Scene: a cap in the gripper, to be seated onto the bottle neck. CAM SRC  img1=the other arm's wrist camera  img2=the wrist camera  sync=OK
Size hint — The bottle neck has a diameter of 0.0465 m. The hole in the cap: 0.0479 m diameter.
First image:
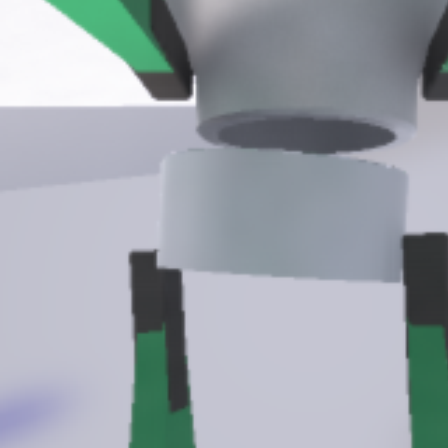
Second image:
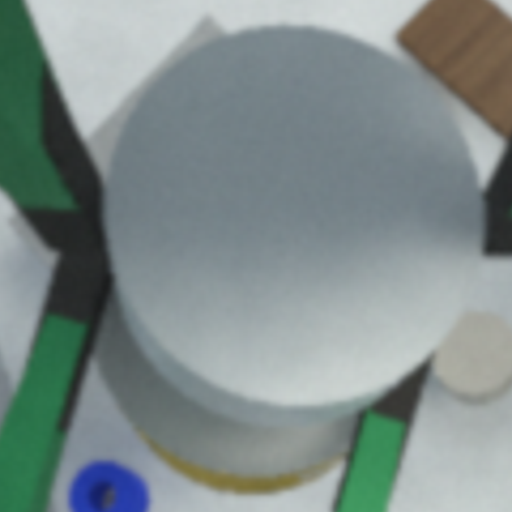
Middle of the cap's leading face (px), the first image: (286, 170)
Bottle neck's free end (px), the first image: (306, 138)
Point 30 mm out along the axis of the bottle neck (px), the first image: (305, 279)
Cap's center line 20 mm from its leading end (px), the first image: (280, 265)
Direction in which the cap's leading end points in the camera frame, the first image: [0.06, -1.00, -0.07]
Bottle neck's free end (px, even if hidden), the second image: (260, 251)
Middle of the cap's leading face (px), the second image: (282, 263)
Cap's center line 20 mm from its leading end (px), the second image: (297, 218)
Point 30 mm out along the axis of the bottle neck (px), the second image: (266, 180)
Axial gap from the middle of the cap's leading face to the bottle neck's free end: 7.1 mm
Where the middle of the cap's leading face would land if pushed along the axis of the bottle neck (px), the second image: (280, 276)
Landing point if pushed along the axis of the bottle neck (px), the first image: (286, 135)
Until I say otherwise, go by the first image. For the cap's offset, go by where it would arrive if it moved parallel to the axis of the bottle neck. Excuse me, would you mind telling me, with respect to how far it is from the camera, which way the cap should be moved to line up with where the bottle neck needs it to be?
Farther from the camera
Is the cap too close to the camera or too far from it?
Too close
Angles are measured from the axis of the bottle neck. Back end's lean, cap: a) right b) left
b
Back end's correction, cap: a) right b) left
a
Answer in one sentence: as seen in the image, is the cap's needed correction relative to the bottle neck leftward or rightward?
Its needed correction is rightward.
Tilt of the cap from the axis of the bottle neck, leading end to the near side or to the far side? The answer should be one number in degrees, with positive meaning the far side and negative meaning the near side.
-1
